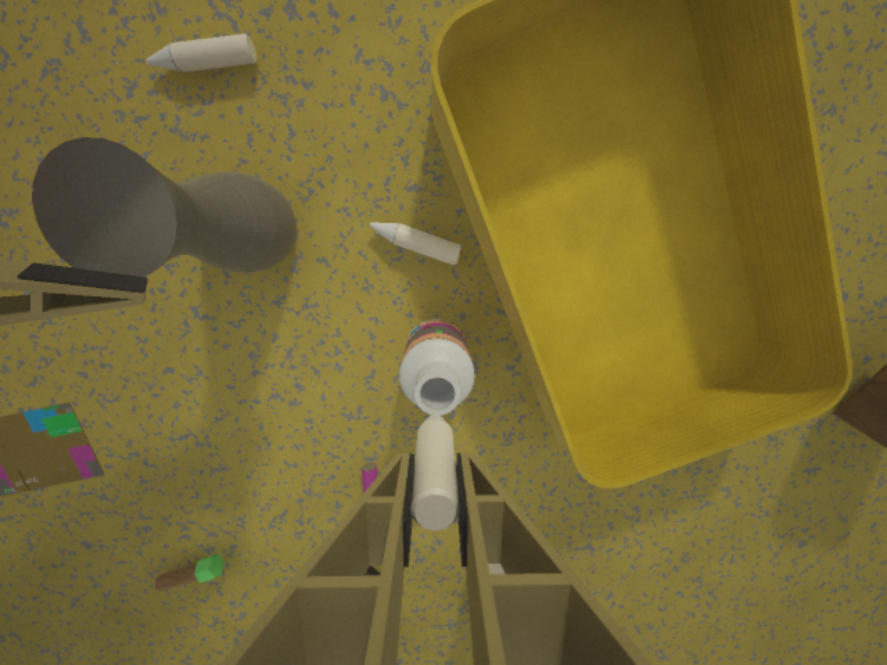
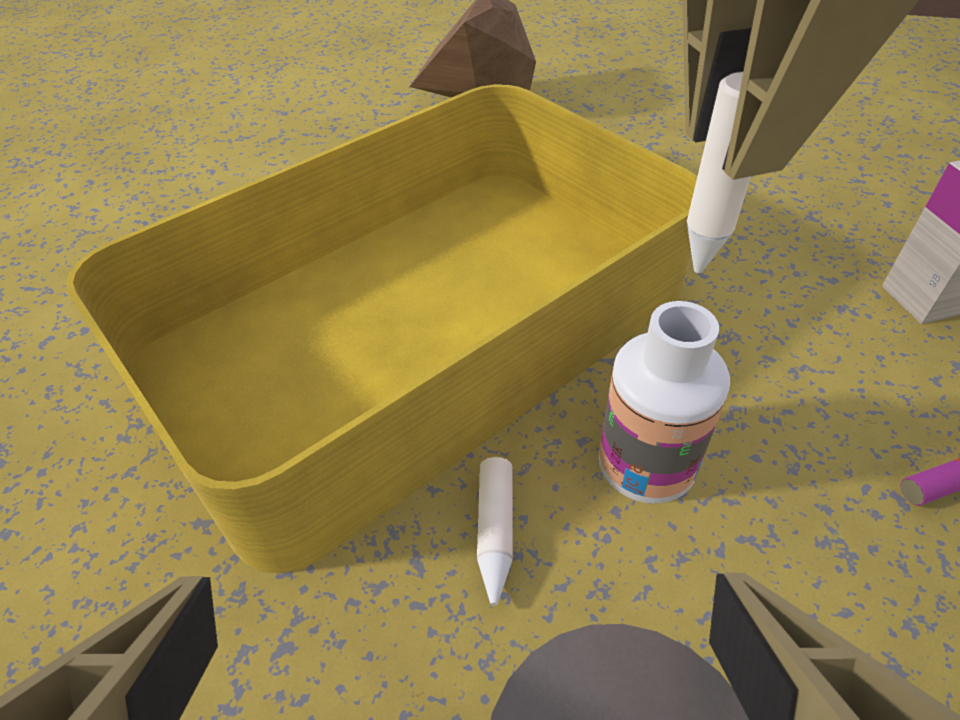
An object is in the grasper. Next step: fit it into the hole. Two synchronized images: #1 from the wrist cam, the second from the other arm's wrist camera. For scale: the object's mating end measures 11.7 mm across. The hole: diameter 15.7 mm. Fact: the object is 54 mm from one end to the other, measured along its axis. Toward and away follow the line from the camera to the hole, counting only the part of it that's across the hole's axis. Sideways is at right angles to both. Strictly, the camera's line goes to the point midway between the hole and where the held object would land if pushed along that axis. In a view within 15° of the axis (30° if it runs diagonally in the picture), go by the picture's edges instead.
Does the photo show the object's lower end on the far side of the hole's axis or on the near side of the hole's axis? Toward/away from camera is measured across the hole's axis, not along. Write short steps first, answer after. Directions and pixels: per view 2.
View 2: tip at (698,270), hole at (684,323)
View 1: tip at (434,414), hole at (437,394)
Let g be the gap along the axis, d the offset away from view 2's camera, and s the offset to the right in view 2
s ≈ -0.2 mm
In view 2 it looks 15.3 mm out along the axis: 0.73 g + 0.68 d = 15.3
In view 1 it looks -1.1 mm across the axis (right is positive): 0.76 d - 0.64 s = -1.1
Solving: g = 22.5 mm, d = -1.6 mm
Answer: near side
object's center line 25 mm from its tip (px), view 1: (435,449)
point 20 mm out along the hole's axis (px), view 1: (437,414)
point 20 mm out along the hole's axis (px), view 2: (698,273)
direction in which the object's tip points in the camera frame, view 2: [0.03, 0.67, 0.74]
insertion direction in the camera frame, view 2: [0.03, 0.67, 0.74]
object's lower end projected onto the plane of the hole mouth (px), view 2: (682,327)
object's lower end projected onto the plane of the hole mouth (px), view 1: (434,391)
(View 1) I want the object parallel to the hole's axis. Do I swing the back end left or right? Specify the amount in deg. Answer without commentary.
0°
